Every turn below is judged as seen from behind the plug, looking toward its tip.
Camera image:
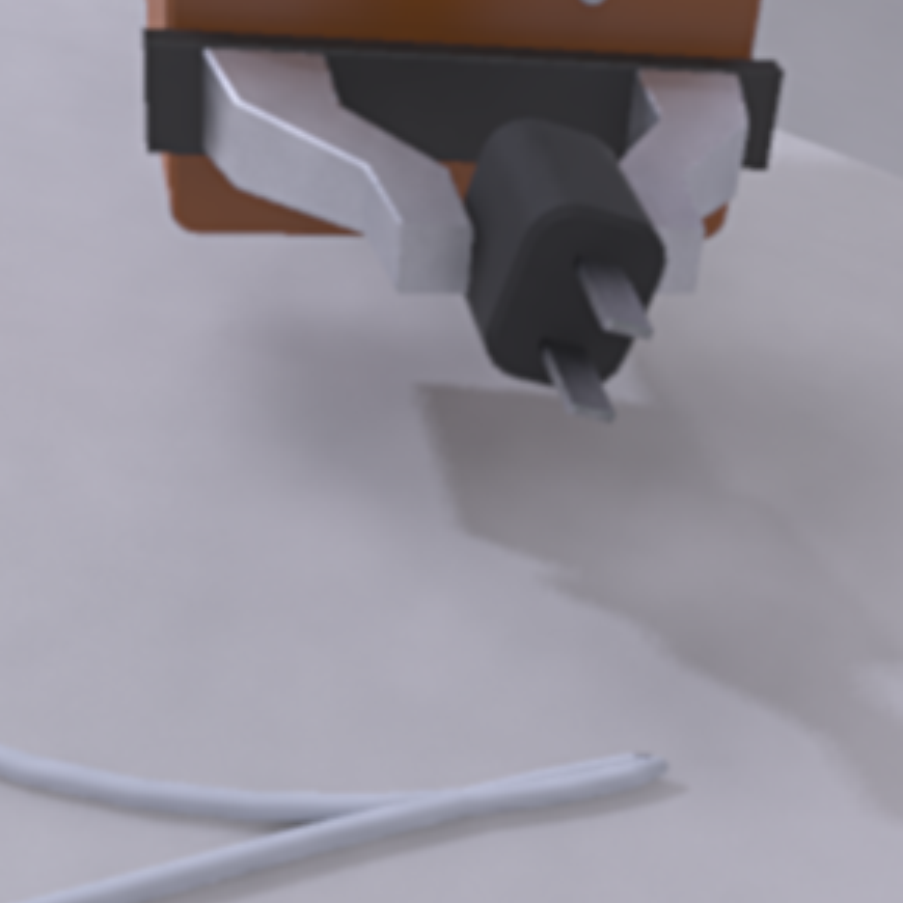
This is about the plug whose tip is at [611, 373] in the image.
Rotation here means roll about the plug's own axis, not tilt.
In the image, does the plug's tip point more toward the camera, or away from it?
toward
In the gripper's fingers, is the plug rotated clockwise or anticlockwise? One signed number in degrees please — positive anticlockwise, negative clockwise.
15.8
